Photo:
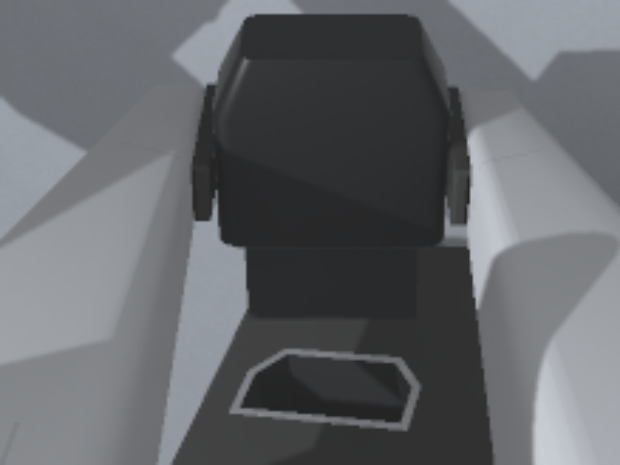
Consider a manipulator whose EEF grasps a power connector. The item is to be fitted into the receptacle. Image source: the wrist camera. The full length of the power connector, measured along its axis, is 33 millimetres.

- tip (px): [332, 295]
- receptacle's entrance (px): [329, 386]
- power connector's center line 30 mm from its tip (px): [331, 61]
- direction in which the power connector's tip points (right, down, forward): [0.00, 0.83, 0.56]
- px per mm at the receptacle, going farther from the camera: 5.9
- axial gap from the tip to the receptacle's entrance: 7.9 mm
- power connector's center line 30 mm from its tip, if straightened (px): [291, 68]
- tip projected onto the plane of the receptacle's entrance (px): [341, 346]
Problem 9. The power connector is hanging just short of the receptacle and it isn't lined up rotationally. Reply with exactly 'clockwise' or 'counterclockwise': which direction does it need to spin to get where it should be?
clockwise
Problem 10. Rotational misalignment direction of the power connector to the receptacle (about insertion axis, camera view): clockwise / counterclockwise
counterclockwise
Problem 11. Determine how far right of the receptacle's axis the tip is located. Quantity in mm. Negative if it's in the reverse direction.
2.2
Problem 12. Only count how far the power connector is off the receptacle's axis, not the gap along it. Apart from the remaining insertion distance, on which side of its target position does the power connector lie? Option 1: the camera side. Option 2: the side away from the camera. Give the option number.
2
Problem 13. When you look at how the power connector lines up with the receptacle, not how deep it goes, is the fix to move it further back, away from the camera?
No
